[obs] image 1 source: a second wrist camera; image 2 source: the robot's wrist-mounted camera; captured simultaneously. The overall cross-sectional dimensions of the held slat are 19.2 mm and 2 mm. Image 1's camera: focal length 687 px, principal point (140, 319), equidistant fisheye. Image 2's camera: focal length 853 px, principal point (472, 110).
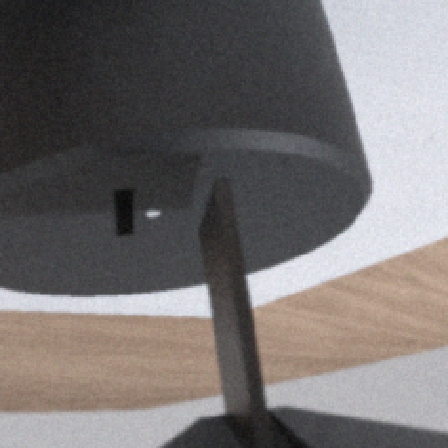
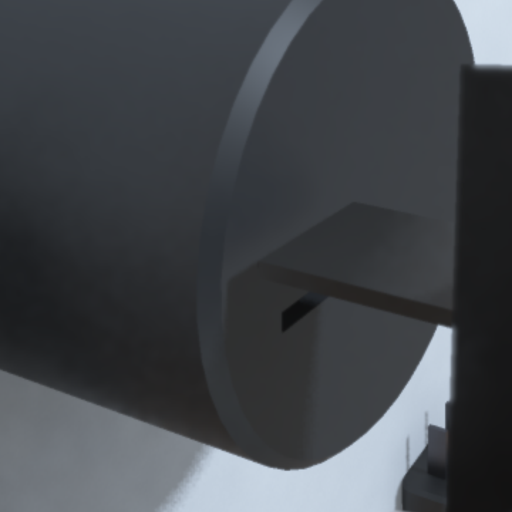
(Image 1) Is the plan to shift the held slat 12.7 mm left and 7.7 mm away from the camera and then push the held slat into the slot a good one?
Yes. It's already straight, so go ahead.
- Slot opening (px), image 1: (124, 214)
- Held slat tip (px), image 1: (212, 205)
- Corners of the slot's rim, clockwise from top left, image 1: (113, 189), (135, 187), (134, 235), (116, 237)
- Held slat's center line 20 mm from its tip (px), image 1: (234, 347)
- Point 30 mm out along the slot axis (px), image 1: (149, 413)
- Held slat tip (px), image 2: (308, 236)
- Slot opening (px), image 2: (327, 287)
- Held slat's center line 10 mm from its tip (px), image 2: (383, 253)
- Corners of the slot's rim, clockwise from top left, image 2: (281, 312), (366, 248), (366, 267), (282, 333)
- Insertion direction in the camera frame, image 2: [-0.91, -0.14, 0.38]
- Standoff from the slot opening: 3.5 mm
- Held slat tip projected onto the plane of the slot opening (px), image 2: (284, 230)
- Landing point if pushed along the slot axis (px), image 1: (208, 182)
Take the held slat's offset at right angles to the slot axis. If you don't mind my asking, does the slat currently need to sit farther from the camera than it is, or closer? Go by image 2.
farther
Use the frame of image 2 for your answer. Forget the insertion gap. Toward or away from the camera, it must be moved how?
Away from the camera
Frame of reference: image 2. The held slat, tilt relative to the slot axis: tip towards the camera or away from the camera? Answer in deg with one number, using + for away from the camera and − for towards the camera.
0
